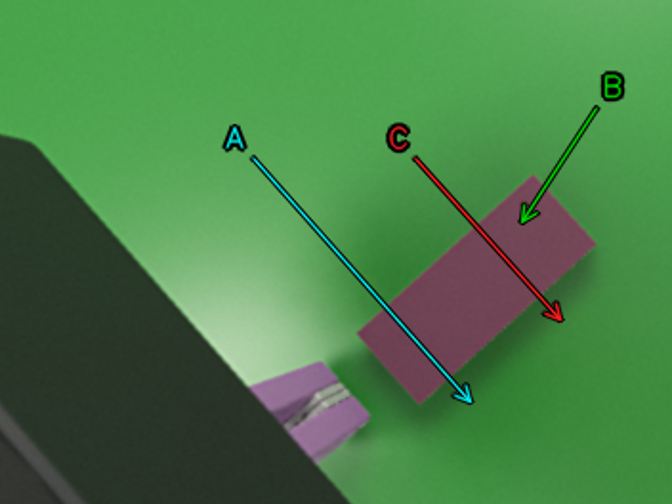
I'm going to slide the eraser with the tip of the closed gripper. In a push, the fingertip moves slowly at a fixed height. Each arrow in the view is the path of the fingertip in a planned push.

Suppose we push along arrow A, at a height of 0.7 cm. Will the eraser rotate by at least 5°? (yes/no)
yes
